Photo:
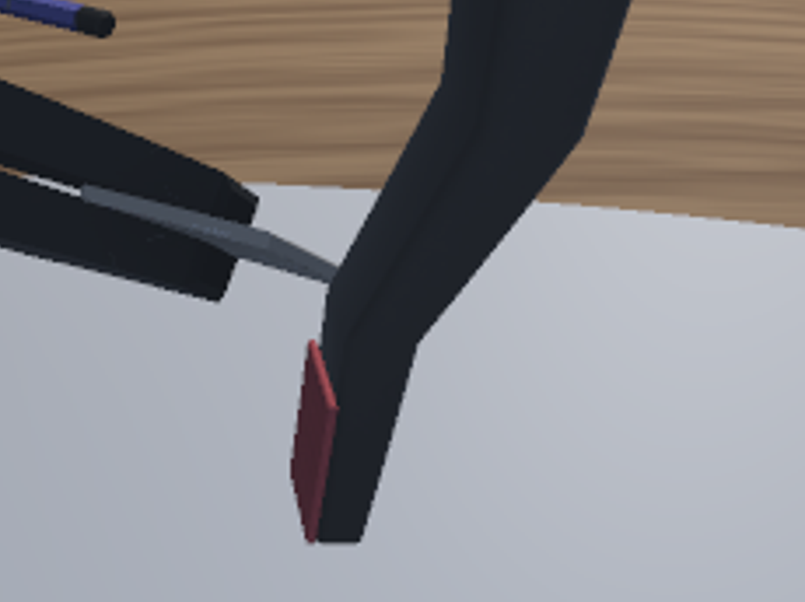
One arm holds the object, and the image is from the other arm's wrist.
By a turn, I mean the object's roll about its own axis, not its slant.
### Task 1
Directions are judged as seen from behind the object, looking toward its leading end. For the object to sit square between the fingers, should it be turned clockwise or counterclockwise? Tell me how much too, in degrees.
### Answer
counterclockwise, 1°
